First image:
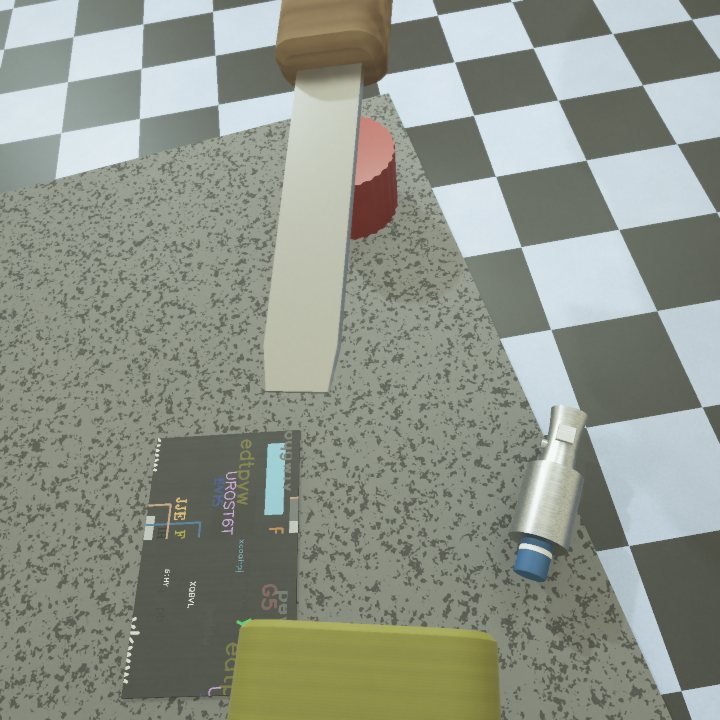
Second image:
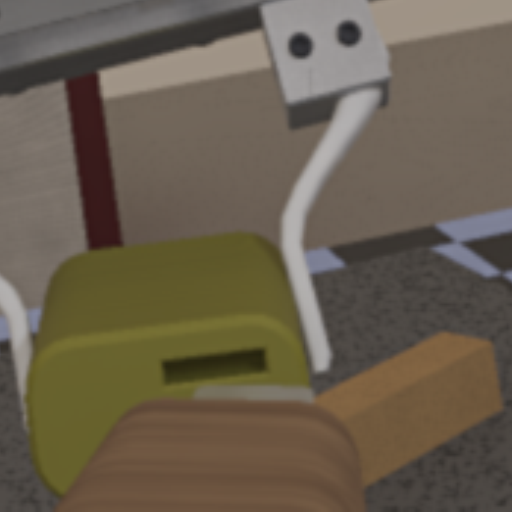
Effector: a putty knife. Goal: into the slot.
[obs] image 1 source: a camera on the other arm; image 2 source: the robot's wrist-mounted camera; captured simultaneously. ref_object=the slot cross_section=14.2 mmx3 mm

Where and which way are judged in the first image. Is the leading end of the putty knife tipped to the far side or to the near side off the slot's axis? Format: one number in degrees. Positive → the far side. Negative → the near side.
13
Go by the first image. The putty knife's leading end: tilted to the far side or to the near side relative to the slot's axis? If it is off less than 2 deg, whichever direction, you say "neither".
Far side
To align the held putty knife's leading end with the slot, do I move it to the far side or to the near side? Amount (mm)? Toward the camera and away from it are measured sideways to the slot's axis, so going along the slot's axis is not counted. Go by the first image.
Far side, 7.4 mm
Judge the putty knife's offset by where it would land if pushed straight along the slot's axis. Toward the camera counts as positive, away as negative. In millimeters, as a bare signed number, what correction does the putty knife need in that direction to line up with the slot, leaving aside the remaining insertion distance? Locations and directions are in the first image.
-7.4
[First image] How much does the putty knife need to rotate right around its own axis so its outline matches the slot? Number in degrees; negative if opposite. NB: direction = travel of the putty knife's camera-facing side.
7
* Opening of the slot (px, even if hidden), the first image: (320, 625)
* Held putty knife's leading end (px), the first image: (297, 392)
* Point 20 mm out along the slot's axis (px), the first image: (331, 497)
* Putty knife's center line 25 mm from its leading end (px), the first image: (311, 257)
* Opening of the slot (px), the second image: (214, 368)
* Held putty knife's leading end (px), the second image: (257, 390)
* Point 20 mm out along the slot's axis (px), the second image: (217, 425)
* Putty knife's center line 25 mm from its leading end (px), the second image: (249, 421)
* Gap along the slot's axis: 35.3 mm
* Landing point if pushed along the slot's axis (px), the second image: (246, 296)
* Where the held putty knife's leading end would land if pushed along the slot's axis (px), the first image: (270, 616)
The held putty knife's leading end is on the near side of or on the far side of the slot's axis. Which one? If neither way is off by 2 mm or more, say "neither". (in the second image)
Near side
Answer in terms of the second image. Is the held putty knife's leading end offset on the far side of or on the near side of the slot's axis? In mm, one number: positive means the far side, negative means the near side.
-9.1
